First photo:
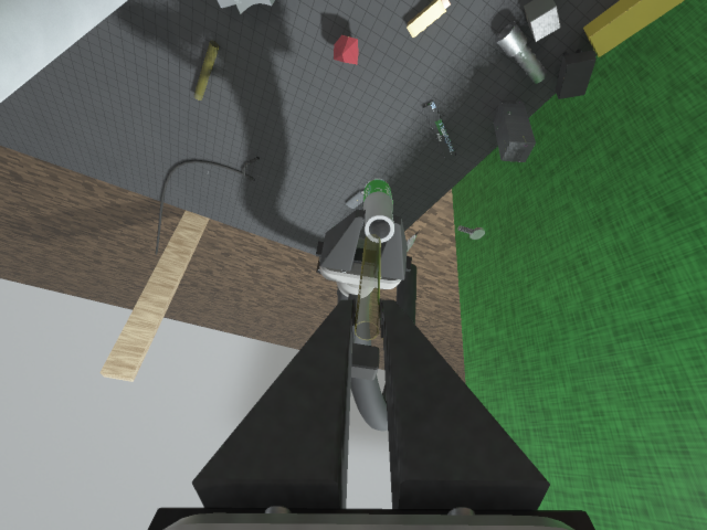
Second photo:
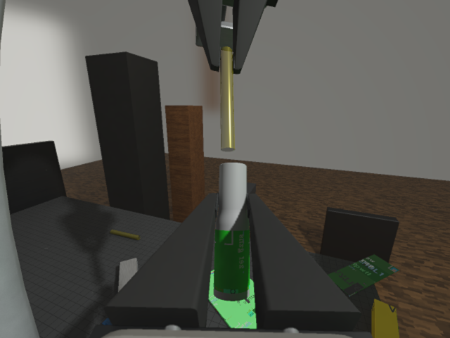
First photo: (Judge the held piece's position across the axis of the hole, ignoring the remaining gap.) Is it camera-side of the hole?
No.
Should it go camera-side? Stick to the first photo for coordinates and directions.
Yes.
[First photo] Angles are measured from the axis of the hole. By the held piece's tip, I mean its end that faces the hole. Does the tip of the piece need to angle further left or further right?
Further left
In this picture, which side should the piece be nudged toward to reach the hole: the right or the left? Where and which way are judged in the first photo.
It should be nudged toward the right.
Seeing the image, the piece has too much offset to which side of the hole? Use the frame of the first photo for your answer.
The left
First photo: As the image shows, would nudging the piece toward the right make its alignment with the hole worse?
No
